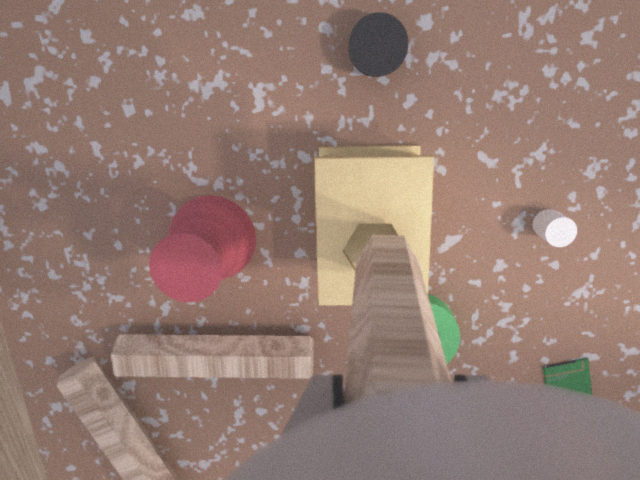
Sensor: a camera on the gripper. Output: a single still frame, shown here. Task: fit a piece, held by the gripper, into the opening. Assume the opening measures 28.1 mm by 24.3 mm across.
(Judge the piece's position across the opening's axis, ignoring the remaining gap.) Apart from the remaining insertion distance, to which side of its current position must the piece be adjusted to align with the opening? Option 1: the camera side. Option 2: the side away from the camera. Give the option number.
1

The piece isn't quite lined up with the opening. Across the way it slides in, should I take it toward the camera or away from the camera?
toward

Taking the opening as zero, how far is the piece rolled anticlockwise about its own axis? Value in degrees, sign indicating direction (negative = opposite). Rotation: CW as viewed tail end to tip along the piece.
-1.1

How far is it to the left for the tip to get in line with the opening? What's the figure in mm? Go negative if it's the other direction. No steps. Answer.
+4

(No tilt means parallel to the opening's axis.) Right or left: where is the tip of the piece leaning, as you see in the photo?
right

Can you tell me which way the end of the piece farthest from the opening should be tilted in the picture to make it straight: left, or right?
Right

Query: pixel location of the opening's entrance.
(374, 250)

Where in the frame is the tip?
(387, 259)

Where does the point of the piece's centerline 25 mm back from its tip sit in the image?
(389, 282)

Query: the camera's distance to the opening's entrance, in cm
21.3 cm

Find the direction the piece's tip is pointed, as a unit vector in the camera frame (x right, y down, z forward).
[0.09, -0.30, 0.95]

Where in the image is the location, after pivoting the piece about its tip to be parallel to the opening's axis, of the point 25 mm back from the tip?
(392, 282)

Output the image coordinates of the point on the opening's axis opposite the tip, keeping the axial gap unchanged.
(376, 259)

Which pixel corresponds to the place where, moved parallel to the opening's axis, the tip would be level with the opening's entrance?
(385, 250)
